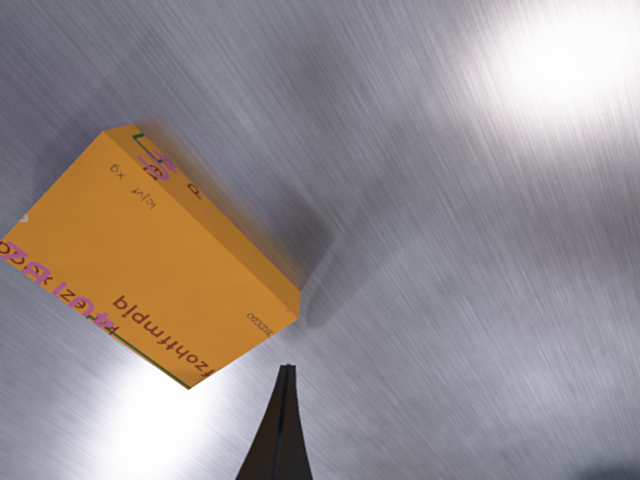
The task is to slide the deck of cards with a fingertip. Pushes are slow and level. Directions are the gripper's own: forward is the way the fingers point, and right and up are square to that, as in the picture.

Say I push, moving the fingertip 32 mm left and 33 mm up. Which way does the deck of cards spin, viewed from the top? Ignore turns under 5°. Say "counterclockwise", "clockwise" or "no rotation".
no rotation
